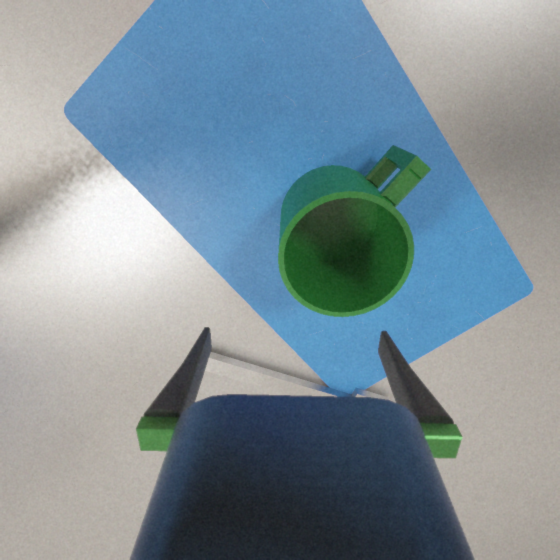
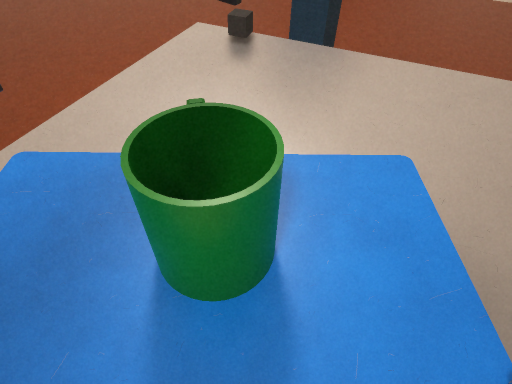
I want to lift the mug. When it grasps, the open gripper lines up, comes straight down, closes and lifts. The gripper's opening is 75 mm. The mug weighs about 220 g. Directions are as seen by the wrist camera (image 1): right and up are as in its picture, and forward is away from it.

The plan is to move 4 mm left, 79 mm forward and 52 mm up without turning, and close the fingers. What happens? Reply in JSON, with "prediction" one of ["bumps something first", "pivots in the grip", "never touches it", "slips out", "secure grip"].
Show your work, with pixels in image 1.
Open fingertips: [227, 239] and [342, 242]
Their height above the table: 59 mm
Way in: clear.
The fingers overlap it by 28 mm from their tips.
Width at the pads: 3 mm
Once gripped, the pads press on it head-on.
Weight: about 220 g
Center of mass: [341, 225], 42 mm horizontally from the middle of where it's gripped
The pads can hold that.
Answer: {"prediction": "secure grip"}
